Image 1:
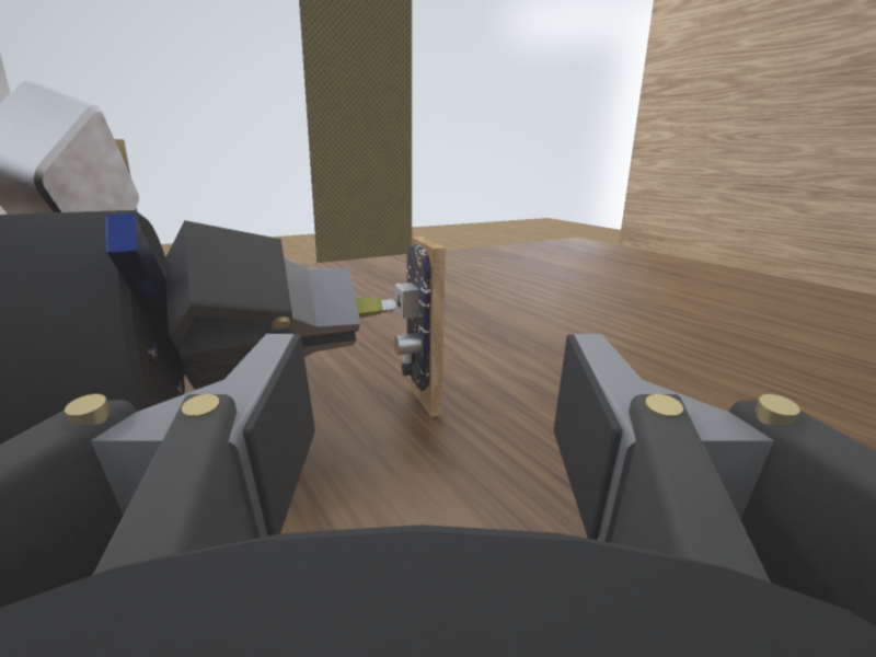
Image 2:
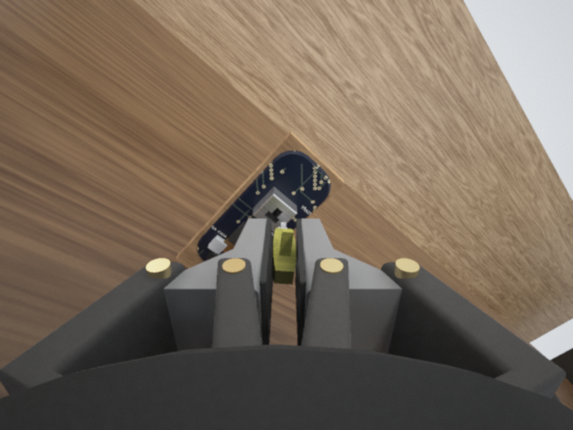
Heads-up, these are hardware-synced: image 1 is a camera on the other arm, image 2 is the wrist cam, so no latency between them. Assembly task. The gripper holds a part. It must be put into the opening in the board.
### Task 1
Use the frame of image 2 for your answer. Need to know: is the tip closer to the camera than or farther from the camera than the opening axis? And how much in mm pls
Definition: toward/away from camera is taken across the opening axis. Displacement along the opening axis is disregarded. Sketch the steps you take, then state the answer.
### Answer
Image 2: tip at (282, 225), opening at (274, 214)
Image 1: tip at (395, 305), opening at (398, 300)
Let g be the gap along the axis, d the offset away from image 2's camera, and s the offset to the right in image 2
s ≈ 2.7 mm
In image 2 it looks 3.6 mm out along the axis: 0.46 g + 0.89 d - 0.02 s = 3.6
In image 1 it looks 1.6 mm out along the axis: 0.96 g - 0.11 d - 0.24 s = 1.6
Solving: g = 2.7 mm, d = 2.7 mm
Answer: Farther, 2.7 mm

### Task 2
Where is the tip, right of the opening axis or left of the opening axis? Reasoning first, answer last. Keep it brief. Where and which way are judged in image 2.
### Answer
Tip at (282, 225), opening at (274, 214)
Gap along the axis ≈ 2.6 mm
Pushed straight in, it lands at (282, 222)
Its miss has a component of 8.0 px right
Scale that way ≈ 2.93 px/mm
Offset = 8.0 / 2.93 = 2.7 mm
Answer: Right

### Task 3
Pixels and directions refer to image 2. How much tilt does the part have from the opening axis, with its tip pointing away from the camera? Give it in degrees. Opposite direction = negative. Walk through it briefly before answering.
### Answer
If it were straight, the part would be seen about 29° from end-on
It's seen about 30° from end-on
Its tail end leans 30 - 29 = 1° farther from the camera, so its tip points closer to the camera
Answer: -1

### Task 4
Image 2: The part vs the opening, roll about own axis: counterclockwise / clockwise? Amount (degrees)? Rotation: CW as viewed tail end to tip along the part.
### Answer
Counterclockwise, 36 degrees
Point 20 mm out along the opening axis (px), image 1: (347, 305)
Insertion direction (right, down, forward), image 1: [0.94, -0.10, 0.33]
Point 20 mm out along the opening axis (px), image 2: (273, 247)
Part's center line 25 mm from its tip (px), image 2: (284, 272)
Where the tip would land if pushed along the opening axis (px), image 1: (401, 304)
